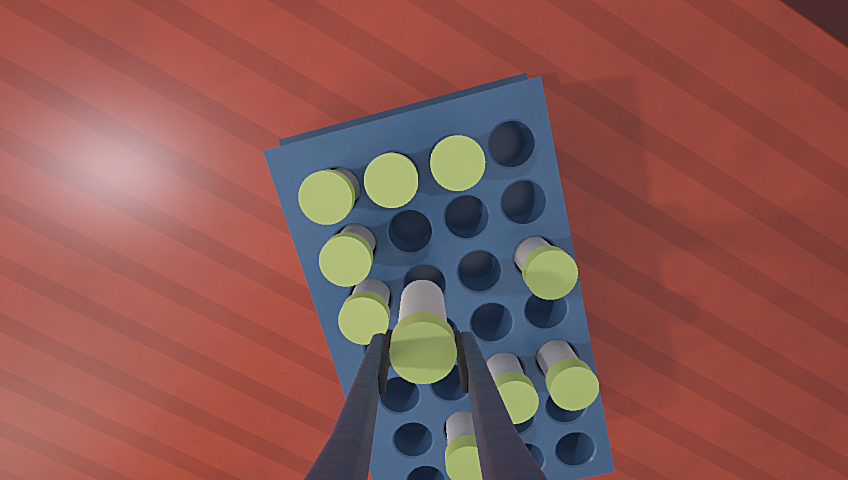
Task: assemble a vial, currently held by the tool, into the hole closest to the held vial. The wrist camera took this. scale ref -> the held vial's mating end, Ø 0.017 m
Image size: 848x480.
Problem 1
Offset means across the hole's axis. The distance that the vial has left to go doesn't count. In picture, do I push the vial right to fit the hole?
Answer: Yes

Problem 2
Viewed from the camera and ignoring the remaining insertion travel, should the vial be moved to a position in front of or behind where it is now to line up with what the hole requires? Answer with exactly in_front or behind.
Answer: behind
